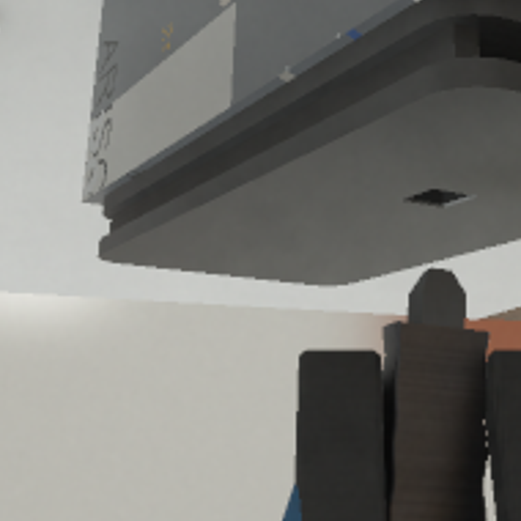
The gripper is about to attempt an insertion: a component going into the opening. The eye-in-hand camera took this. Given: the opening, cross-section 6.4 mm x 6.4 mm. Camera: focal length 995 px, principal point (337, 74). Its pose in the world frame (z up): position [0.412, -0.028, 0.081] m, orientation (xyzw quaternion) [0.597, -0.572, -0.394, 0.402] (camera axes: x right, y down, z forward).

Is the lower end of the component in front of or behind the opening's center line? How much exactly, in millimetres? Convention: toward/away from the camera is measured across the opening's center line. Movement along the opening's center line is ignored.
behind, 1.1 mm

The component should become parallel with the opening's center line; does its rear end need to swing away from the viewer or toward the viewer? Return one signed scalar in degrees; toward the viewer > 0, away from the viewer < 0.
-1

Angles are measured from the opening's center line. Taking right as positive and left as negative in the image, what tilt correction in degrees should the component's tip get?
-4°

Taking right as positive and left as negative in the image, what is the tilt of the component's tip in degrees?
4°

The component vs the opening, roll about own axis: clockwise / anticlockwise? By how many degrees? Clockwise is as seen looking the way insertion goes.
Unclear from this view: somewhere between 4 degrees anticlockwise and 33 degrees anticlockwise. I'd look again from closer, or from another side.

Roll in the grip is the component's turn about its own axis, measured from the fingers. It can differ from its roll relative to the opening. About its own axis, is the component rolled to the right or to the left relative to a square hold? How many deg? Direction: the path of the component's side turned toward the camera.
Unclear from this view: probably between 3 degrees left and 26 degrees right. A closer look or another angle would help.

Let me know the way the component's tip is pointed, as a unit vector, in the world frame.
[0.00, -0.06, -1.00]

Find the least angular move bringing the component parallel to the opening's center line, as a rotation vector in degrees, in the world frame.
[4, 0, 0]

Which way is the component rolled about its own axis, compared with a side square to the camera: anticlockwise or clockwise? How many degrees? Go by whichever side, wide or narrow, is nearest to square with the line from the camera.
Unclear from this view: somewhere between 37 degrees clockwise and 7 degrees clockwise. I'd look again from closer, or from another side.

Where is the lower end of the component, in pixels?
(437, 270)

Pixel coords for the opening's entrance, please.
(438, 198)

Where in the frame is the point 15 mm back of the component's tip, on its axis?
(433, 395)

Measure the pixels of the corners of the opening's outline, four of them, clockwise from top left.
(404, 200), (433, 189), (473, 196), (443, 206)

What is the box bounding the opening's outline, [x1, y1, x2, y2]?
[404, 189, 473, 206]

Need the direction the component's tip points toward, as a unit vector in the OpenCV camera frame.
[0.07, -0.93, 0.37]

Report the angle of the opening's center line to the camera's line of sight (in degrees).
76 degrees

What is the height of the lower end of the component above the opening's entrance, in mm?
9.1 mm

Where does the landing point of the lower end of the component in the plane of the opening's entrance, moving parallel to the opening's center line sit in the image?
(435, 200)

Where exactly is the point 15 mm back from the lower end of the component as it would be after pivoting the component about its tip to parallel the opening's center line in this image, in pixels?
(441, 395)
